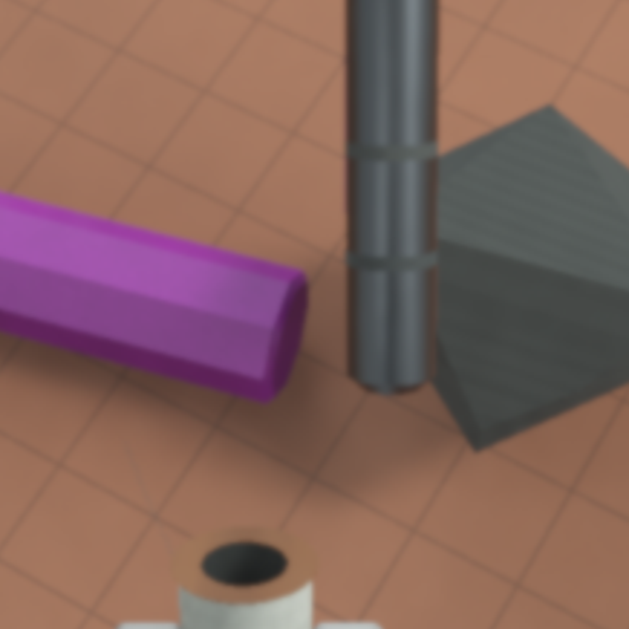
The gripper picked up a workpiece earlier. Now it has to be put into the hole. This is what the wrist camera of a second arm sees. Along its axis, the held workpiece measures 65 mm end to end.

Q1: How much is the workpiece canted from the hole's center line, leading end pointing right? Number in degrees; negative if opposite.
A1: 0

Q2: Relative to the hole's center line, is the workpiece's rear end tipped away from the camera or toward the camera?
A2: Away

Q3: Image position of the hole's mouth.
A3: (244, 564)

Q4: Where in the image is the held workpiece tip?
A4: (391, 386)

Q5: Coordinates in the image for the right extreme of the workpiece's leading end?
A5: (422, 386)

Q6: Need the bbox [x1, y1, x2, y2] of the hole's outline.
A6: [200, 542, 287, 587]

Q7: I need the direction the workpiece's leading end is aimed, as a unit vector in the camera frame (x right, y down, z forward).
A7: [0.01, 0.96, 0.29]

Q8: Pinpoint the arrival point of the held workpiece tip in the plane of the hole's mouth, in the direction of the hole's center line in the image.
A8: (387, 565)
